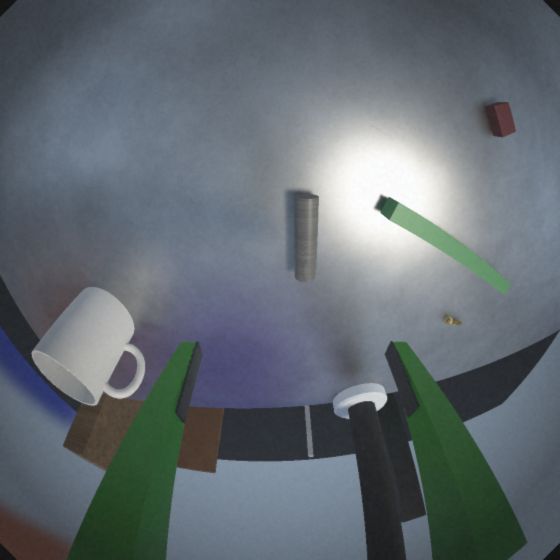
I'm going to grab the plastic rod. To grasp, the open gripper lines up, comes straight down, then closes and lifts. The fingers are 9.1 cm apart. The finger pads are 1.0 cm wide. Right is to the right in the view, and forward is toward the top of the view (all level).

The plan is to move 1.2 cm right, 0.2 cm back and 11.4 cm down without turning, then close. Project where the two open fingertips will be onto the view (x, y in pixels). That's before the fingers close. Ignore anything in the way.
(249, 247) and (353, 250)

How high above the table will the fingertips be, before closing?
0.4 cm

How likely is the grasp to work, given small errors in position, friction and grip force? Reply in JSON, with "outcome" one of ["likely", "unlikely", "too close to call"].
{"outcome": "likely"}

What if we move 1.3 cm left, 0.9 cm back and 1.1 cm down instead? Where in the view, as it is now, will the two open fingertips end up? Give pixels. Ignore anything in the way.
(186, 342) and (354, 344)

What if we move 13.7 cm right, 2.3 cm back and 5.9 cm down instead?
(406, 305) and (480, 302)

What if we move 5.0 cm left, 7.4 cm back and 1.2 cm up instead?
(158, 419) and (284, 432)

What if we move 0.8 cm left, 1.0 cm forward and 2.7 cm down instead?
(196, 297) and (363, 299)
